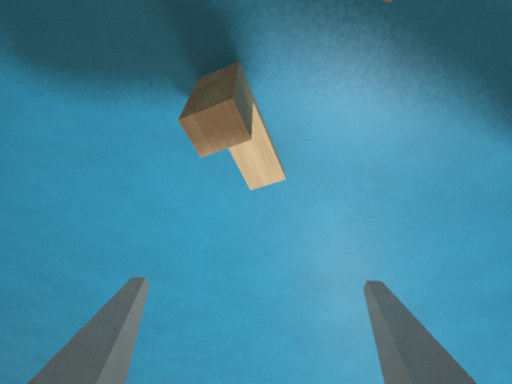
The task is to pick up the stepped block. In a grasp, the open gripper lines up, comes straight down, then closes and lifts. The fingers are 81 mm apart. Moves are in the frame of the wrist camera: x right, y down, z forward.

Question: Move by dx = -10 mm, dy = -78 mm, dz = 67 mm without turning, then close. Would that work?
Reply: Yes.

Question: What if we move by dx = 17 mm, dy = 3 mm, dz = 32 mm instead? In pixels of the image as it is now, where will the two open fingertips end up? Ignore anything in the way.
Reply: [208, 267] and [376, 270]

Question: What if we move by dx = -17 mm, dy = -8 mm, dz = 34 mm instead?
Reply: [137, 243] and [303, 245]

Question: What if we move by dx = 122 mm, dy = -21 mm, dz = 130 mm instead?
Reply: [356, 207] and [456, 208]

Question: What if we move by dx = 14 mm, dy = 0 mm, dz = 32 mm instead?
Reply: [201, 261] and [370, 263]
